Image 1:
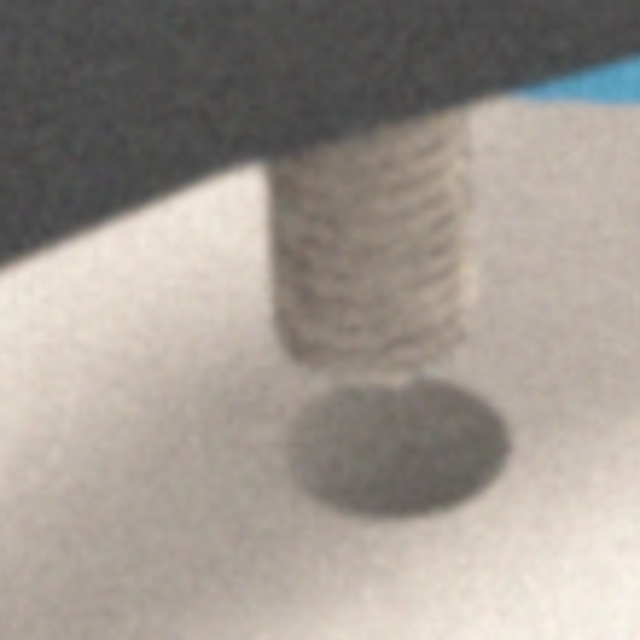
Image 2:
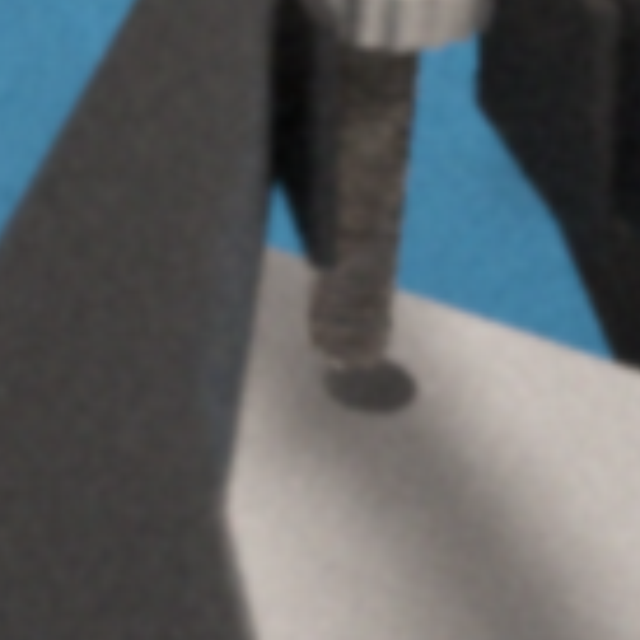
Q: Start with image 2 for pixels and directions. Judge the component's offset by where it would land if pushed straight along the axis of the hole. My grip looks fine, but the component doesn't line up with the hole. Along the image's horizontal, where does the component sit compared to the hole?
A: To the left of it.
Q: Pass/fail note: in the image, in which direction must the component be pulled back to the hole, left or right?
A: Right
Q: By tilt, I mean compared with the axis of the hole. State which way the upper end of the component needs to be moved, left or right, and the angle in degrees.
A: Left, 3 degrees
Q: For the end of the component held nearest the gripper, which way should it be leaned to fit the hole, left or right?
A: left
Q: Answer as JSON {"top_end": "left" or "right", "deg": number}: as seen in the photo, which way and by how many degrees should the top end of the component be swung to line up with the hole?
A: {"top_end": "left", "deg": 3}
